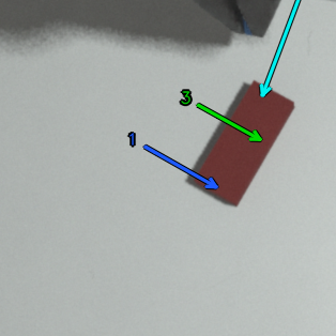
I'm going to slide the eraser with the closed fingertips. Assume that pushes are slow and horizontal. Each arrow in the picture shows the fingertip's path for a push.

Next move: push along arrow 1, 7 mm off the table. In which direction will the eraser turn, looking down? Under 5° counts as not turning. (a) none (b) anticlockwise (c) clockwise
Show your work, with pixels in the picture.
The push goes from (145, 146) to (216, 186).
In the picture, it goes mostly right.
The center of mass is at (245, 143).
The push's line passes below the center of mass.
Pushing right, below the center of mass, turns it counterclockwise.
Answer: b
